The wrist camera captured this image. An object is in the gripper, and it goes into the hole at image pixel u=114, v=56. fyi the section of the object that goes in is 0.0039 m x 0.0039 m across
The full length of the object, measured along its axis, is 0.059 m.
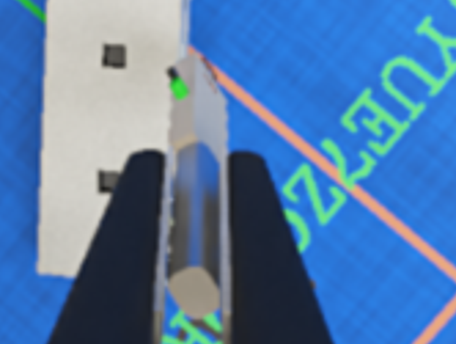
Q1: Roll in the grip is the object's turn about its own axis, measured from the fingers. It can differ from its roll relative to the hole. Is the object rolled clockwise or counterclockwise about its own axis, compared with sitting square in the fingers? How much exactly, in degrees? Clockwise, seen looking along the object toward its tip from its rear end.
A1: Hard to tell from this view: probably between 15.0° counterclockwise and 45.0° counterclockwise. I'd look again from closer, or from another side.
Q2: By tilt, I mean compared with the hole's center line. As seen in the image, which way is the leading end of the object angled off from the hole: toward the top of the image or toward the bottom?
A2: top
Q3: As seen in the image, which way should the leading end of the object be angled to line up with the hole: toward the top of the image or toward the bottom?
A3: bottom
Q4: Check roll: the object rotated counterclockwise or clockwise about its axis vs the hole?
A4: counterclockwise
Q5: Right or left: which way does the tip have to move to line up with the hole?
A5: left
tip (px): [200, 70]
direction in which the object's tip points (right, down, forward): [-0.05, -0.25, 0.97]
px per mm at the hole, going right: 5.5
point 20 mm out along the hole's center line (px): [79, 80]
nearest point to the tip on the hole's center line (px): [96, 68]
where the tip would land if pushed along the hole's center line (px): [212, 58]
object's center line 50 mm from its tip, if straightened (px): [119, 160]
